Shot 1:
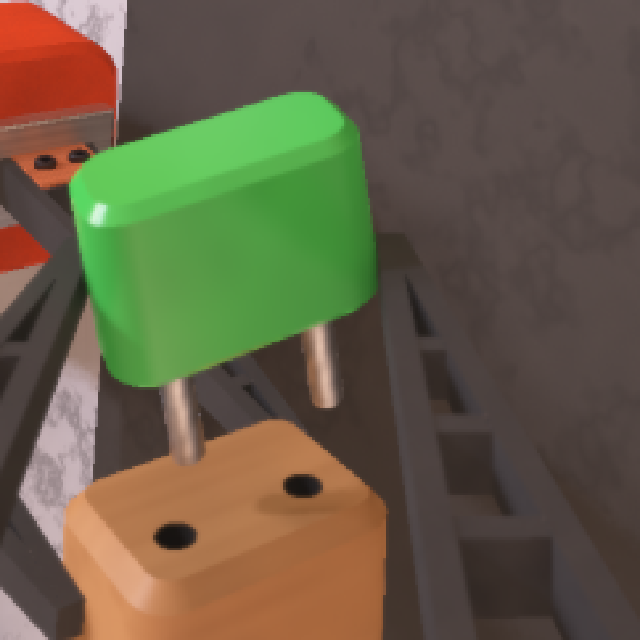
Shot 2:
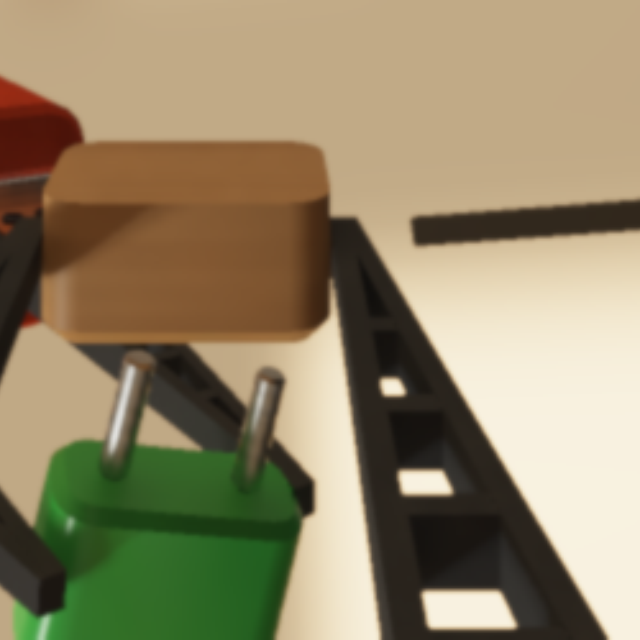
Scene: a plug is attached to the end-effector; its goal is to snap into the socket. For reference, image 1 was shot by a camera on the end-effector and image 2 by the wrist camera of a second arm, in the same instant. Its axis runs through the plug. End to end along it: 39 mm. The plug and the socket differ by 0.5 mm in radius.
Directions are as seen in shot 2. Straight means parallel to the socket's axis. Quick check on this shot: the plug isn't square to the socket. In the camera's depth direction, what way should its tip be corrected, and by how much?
Away from the camera, 3°
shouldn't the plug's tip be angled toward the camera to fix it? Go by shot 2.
no
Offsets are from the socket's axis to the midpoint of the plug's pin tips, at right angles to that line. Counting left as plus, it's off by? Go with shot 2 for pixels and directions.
-2.8 mm
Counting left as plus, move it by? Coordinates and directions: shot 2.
2.8 mm
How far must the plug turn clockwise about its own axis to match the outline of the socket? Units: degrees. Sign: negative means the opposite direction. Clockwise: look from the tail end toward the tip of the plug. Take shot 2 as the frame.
-14
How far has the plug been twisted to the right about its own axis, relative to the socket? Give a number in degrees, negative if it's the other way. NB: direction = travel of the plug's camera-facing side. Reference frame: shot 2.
14
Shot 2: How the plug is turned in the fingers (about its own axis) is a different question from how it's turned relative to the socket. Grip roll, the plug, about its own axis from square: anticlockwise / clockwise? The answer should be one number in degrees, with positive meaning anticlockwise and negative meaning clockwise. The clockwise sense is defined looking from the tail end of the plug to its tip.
21
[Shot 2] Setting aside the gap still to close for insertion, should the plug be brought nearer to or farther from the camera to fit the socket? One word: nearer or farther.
farther
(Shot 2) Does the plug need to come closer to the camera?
No.
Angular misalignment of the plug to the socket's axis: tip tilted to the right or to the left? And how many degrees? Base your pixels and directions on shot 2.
right, 14°
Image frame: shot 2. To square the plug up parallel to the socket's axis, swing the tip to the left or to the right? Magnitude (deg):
left, 14°
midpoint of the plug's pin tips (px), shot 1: [260, 427]
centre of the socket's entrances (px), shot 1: [241, 510]
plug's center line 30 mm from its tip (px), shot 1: [225, 214]
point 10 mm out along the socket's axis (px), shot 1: [244, 431]
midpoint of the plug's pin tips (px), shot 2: [207, 365]
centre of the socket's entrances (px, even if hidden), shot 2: [187, 293]
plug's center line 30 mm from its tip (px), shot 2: [154, 580]
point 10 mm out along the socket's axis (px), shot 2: [187, 367]
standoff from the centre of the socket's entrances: 9.4 mm
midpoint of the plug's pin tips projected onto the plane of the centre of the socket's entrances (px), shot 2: [207, 295]
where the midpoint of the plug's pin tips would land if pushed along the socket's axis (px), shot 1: [257, 500]
